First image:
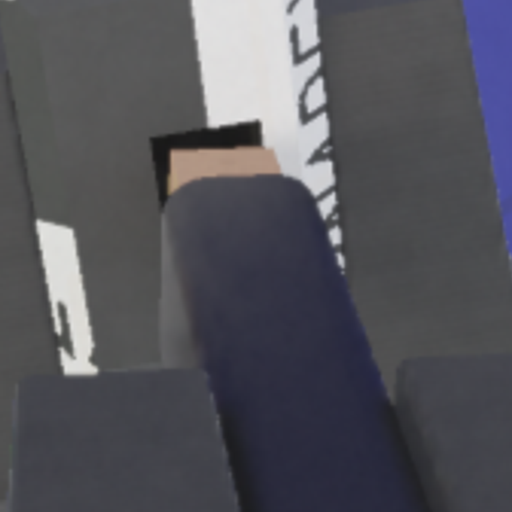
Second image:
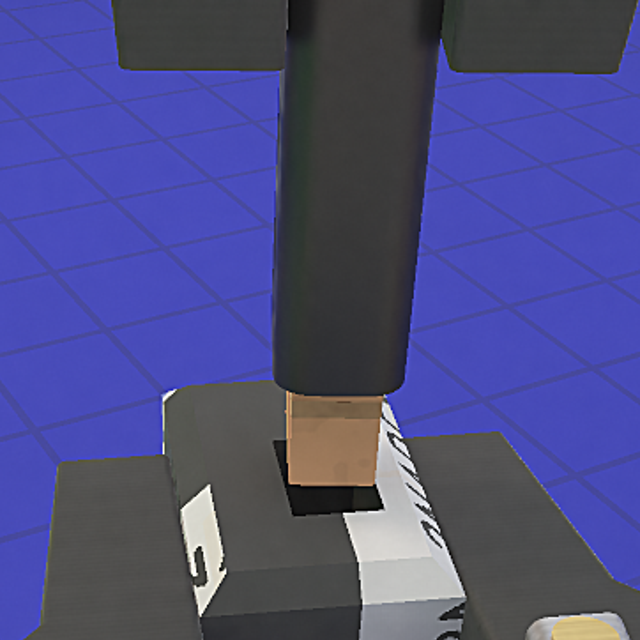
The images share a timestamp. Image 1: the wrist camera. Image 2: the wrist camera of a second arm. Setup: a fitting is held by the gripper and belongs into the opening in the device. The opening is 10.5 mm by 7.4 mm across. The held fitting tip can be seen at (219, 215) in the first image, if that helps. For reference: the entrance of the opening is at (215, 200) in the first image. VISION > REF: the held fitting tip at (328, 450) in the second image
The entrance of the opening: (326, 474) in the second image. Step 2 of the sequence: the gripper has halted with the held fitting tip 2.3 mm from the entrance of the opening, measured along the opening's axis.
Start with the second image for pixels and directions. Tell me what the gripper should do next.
Roll the fitting 8° anticlockwise, as seen from its tail end. Then slide it straight in.

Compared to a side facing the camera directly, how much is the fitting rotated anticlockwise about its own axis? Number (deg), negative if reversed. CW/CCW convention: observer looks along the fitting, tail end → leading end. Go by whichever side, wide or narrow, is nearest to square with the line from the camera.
+5

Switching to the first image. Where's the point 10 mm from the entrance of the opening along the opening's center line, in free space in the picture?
(234, 267)

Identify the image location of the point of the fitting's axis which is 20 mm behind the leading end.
(260, 360)

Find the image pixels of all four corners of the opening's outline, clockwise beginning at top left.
(149, 137), (260, 118), (278, 261), (171, 279)

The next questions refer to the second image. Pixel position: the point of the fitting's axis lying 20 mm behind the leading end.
(344, 221)

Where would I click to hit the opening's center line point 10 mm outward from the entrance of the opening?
(333, 369)

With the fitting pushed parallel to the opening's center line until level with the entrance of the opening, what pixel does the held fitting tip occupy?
(326, 474)

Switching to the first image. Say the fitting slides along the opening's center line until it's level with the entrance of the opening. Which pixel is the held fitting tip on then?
(215, 200)
